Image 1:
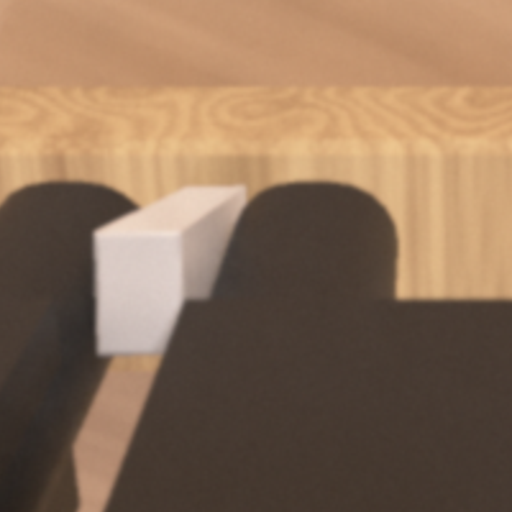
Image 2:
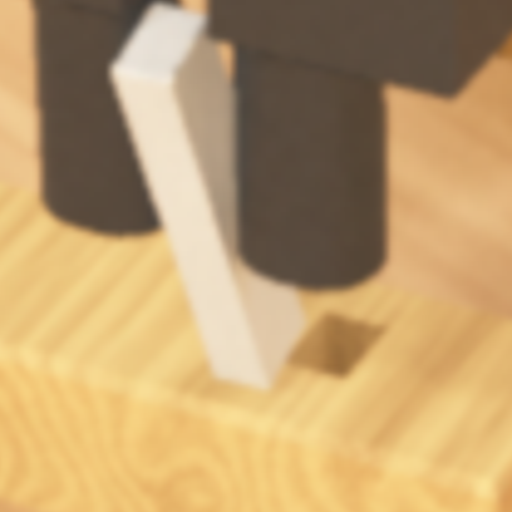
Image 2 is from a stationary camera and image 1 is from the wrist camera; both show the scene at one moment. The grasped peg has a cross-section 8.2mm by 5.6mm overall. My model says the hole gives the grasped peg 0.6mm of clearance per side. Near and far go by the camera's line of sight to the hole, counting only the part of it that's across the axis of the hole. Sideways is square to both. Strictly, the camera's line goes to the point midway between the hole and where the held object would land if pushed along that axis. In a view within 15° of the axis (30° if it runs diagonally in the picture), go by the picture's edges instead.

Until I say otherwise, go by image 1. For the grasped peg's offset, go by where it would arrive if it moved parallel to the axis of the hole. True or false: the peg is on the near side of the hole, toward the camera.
True
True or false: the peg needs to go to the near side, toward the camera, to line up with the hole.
False
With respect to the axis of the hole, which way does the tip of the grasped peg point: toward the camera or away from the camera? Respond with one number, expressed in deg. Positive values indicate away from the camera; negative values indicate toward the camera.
18
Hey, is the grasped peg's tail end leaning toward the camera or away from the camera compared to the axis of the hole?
Toward
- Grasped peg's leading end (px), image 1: x=217, y=227
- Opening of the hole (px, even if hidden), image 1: x=175, y=273
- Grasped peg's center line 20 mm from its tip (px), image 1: x=188, y=252
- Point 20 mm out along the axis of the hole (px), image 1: x=134, y=375
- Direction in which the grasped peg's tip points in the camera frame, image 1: [-0.05, -0.10, 0.99]
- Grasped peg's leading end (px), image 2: x=260, y=351
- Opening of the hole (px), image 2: x=335, y=344
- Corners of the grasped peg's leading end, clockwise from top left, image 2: x=252, y=312, x=305, y=324, x=269, y=391, x=215, y=378
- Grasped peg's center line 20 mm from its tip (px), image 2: x=216, y=212
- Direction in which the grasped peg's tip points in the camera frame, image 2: [0.18, 0.72, 0.67]
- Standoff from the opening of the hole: 1.5 mm
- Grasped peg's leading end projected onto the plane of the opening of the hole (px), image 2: x=261, y=364
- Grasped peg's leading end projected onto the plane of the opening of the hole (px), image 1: x=220, y=221
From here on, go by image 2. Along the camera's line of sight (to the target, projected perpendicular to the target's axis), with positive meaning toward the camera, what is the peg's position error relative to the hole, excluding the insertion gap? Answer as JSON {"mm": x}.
{"mm": 2.9}
